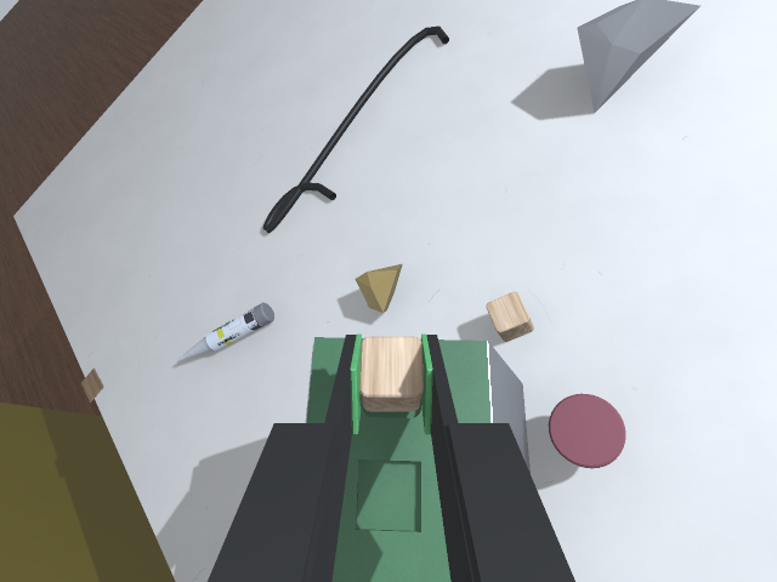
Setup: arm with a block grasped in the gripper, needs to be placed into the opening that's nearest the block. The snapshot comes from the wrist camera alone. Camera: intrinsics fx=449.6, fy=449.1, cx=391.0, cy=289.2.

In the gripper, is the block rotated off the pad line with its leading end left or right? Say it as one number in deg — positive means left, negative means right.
0
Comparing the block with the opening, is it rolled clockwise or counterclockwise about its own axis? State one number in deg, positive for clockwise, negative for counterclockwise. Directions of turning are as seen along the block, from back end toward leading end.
-2
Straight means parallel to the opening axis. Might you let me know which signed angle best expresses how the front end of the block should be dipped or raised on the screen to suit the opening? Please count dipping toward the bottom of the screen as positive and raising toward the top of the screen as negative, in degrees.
-5°
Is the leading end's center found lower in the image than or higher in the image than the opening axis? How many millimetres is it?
Lower, 0.1 mm
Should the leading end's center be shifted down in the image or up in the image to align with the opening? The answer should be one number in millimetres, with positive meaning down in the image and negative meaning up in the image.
-0.1
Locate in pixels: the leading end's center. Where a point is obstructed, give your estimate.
[391, 383]
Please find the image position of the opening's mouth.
[392, 387]
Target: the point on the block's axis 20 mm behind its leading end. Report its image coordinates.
[391, 365]
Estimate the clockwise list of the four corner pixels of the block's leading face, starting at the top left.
[365, 358], [417, 358], [418, 410], [364, 410]
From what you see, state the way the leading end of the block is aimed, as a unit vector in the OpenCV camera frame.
[0.00, 0.47, 0.88]
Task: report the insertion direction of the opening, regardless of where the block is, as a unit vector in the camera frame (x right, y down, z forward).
[0.02, 0.39, 0.92]
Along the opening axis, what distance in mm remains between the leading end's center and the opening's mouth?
Unclear from nearly end-on: about 0 to 18 mm. A look from the side would settle it.
